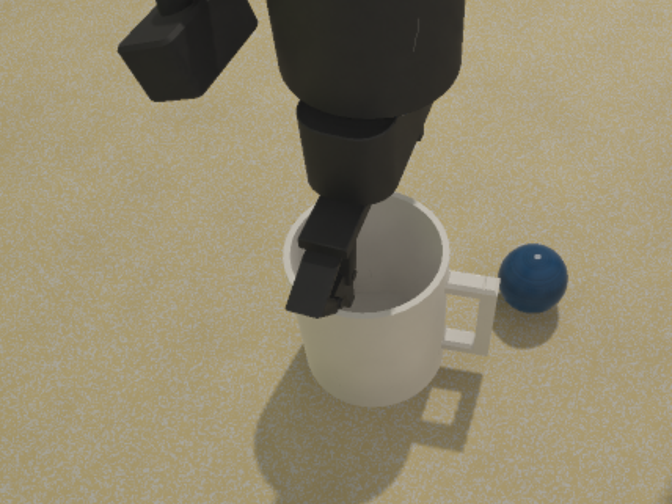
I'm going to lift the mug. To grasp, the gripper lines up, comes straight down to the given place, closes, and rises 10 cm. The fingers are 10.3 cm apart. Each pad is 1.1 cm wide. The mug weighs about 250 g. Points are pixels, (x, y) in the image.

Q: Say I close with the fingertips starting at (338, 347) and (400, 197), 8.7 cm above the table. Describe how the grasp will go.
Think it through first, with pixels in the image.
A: Way in: clear.
The fingers overlap it by 0.9 cm from their tips.
Width at the pads: 8.5 cm
Once gripped, the pads press on it head-on.
Weight: about 250 g
Center of mass: (382, 311), 0.2 cm horizontally from the middle of where it's gripped
The pads can hold that.
Answer: It's held firmly, and lifts cleanly.
